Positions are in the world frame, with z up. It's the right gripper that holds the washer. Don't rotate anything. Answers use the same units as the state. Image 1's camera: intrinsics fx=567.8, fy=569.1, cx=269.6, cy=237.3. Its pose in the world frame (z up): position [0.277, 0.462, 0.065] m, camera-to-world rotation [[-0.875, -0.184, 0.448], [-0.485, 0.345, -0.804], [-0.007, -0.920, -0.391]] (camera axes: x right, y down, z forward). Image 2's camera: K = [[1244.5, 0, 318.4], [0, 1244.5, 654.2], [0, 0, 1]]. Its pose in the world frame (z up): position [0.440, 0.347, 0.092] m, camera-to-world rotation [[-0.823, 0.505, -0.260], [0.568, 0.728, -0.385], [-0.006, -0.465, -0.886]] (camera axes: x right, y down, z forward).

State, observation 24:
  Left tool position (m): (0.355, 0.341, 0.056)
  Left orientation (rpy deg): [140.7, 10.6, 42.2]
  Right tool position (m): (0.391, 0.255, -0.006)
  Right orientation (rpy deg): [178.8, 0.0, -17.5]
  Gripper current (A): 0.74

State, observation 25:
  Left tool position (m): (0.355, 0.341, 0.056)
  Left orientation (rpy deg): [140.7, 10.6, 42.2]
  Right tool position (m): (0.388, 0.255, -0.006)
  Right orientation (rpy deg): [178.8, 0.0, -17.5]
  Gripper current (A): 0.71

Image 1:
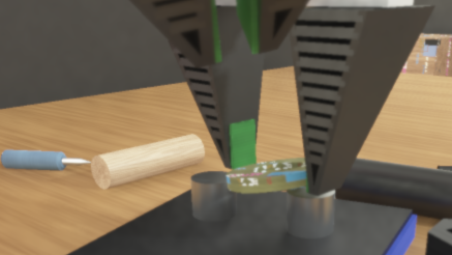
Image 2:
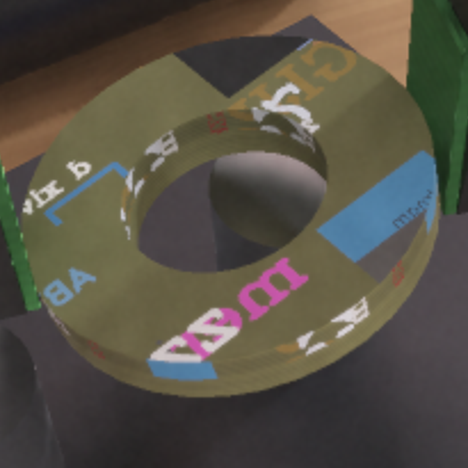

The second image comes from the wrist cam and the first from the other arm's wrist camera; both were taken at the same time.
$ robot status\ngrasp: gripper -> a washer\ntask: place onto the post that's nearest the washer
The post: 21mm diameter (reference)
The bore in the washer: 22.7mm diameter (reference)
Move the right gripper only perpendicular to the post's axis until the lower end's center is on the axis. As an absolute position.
(0.376, 0.249, -0.006)
